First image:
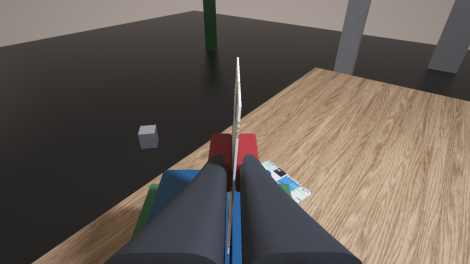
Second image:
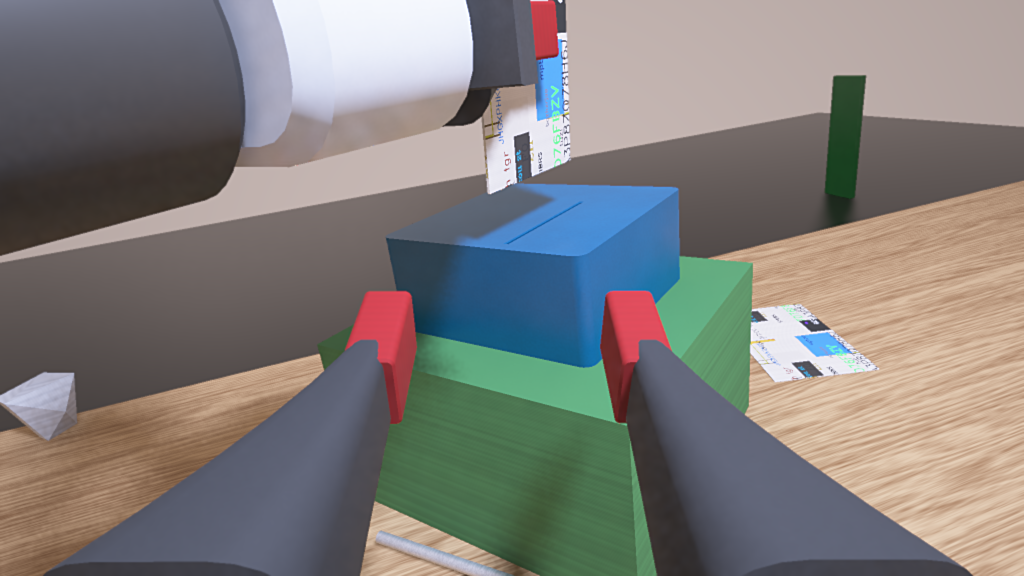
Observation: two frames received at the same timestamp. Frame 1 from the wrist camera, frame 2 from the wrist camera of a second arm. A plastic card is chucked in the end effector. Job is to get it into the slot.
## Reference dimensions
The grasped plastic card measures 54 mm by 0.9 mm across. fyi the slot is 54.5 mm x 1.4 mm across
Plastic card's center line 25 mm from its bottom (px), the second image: (528, 103)
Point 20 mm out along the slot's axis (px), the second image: (541, 167)
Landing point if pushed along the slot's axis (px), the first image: (229, 231)
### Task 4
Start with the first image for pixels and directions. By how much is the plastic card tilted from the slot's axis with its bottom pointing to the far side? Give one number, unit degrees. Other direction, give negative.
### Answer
0
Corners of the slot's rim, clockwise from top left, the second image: (506, 242), (578, 202), (581, 202), (509, 242)
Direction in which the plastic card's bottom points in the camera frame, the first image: [-0.06, 0.84, 0.54]
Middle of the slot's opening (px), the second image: (547, 220)
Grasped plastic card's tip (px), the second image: (532, 175)
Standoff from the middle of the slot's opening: 18.2 mm
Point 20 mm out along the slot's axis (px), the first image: (230, 204)
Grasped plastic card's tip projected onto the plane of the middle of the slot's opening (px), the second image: (538, 224)
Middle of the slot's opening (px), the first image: (230, 225)
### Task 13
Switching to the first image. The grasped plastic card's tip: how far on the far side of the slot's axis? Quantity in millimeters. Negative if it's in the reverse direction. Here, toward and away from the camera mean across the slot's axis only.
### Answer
-4.7
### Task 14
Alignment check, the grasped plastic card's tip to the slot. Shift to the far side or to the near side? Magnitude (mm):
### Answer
Far side, 4.7 mm
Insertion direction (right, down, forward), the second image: [0.12, 0.92, 0.37]
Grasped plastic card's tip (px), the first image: (228, 212)
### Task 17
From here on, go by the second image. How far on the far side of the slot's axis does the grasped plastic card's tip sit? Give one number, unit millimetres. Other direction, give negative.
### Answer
-3.4
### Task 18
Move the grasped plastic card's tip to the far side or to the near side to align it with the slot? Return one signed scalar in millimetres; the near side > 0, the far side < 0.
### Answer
-3.4
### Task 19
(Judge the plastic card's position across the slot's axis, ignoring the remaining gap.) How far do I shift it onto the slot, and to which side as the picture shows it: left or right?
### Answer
3.5 mm to the right
